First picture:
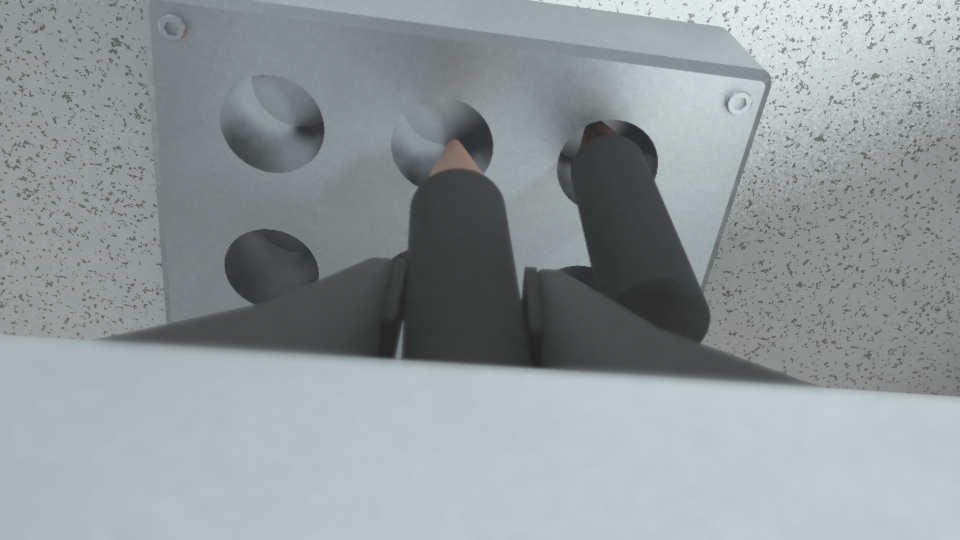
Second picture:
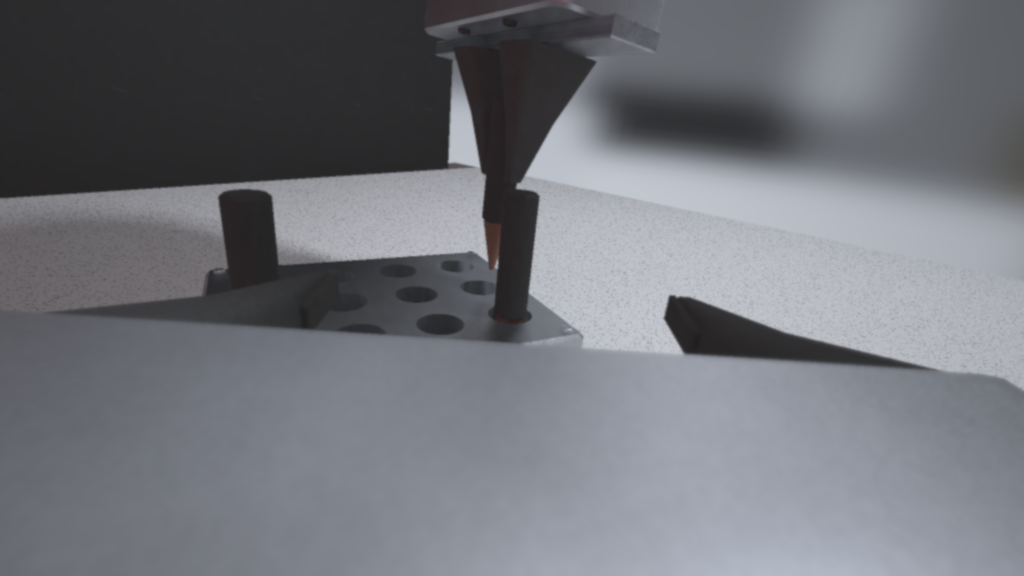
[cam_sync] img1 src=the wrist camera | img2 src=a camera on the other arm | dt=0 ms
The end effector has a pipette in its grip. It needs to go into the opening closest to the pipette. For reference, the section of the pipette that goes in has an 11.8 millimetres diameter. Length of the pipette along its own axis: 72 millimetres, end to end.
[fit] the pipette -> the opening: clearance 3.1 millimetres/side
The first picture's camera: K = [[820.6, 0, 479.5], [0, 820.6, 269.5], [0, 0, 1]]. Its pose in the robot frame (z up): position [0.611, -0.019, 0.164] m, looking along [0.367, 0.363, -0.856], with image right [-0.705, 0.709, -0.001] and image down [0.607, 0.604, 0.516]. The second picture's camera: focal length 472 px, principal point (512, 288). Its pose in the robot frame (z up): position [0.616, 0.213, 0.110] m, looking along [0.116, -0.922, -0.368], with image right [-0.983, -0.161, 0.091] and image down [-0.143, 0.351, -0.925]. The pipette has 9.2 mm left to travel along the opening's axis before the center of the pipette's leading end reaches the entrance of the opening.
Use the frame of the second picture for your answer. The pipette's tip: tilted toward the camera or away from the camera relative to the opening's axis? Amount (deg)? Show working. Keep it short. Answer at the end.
If it were straight, the pipette would be seen about 70° from end-on
It's seen about 68° from end-on
Its back end leans 70 - 68 = 2° toward the camera, so its tip points away from the camera
Answer: away, 2°

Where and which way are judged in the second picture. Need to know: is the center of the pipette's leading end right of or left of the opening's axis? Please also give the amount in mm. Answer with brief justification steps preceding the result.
Tip at (491, 269), opening at (479, 287)
Gap along the axis ≈ 9.2 mm
Pushed straight in, it lands at (490, 288)
Its miss has a component of 10.1 px right
Scale that way ≈ 2.19 px/mm
Offset = 10.1 / 2.19 = 4.6 mm
Answer: right, 4.6 mm
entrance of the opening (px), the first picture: (442, 146)
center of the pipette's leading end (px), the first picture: (454, 146)
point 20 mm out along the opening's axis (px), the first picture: (437, 196)
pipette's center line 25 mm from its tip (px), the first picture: (458, 216)
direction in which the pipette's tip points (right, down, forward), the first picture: [-0.05, -0.52, 0.86]
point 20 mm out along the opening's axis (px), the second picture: (482, 245)
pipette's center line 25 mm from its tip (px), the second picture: (497, 215)
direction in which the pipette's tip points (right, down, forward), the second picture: [-0.12, 0.91, 0.40]
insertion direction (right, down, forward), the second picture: [-0.09, 0.93, 0.37]
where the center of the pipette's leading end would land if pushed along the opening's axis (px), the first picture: (455, 125)

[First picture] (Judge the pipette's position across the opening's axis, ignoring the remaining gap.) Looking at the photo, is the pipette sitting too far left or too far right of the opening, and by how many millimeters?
Too far right, 2.0 mm

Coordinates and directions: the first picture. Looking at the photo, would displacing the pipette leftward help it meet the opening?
Yes

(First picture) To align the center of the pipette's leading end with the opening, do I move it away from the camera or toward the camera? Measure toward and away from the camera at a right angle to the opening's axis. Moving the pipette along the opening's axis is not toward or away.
away
